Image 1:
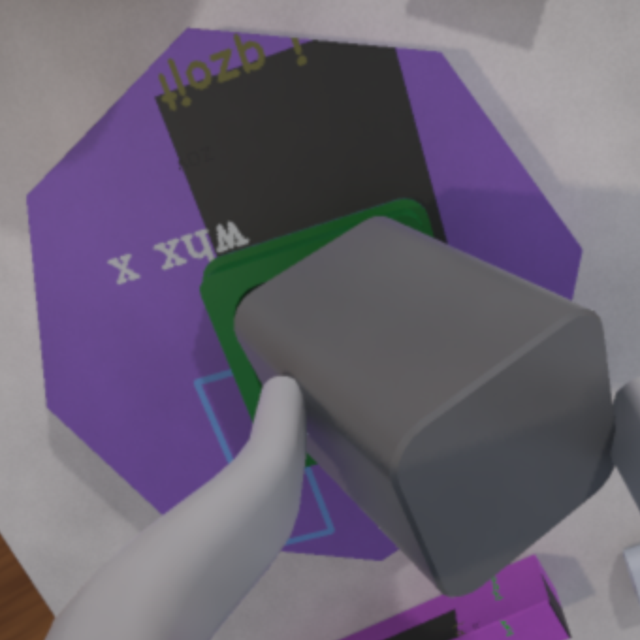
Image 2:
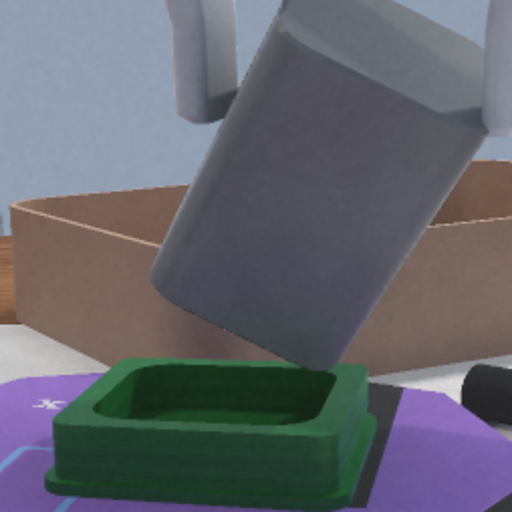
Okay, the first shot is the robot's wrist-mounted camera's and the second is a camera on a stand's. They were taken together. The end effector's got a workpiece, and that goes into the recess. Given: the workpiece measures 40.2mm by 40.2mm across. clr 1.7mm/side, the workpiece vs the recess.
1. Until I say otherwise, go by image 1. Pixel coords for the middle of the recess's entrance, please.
[339, 353]
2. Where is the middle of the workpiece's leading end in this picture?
[342, 334]
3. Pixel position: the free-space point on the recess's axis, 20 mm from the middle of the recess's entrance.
[333, 384]
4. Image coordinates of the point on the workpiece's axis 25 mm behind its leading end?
[410, 383]
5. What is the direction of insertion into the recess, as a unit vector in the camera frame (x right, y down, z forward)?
[0.04, -0.40, 0.92]
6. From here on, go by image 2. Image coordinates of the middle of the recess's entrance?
[218, 392]
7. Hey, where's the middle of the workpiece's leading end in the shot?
[253, 285]
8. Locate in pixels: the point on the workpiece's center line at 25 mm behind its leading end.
[311, 183]
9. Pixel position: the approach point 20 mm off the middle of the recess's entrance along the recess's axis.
[217, 292]
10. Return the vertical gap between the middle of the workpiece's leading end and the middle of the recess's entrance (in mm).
19.6
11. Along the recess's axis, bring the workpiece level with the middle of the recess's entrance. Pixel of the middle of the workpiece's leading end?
[253, 380]
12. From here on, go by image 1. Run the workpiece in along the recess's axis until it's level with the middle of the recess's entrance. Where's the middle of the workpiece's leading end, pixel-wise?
[347, 308]
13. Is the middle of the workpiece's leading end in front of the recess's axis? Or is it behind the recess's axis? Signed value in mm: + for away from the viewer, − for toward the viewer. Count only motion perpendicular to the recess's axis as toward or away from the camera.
-11.4
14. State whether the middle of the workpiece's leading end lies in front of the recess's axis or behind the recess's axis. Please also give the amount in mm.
11.4 mm in front
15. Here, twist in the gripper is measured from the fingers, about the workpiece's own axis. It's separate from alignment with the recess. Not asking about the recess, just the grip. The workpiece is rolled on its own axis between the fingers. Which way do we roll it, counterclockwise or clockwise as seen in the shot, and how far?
Clockwise, 21°
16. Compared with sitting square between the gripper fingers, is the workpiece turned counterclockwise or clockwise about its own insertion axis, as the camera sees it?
Counterclockwise
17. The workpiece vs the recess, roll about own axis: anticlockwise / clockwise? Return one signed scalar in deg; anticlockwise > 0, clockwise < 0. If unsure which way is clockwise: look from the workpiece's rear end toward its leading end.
6
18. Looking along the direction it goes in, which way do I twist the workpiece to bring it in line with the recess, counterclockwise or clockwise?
Twist it 6° clockwise.
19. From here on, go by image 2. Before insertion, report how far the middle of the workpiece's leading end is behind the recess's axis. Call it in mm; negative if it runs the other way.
8.8
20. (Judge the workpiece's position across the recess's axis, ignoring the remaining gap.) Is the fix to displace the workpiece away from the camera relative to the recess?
No
